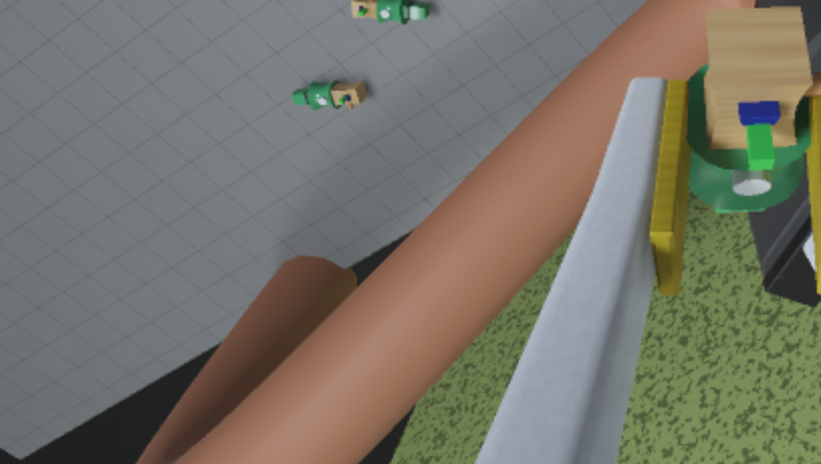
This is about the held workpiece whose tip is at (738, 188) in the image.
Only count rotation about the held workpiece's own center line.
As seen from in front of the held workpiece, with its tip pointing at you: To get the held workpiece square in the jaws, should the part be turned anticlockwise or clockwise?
Anticlockwise
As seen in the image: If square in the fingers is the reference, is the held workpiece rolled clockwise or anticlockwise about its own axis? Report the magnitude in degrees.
Anticlockwise, 5°
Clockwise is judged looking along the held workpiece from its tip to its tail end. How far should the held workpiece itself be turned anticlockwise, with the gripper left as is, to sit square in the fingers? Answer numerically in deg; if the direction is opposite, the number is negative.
5
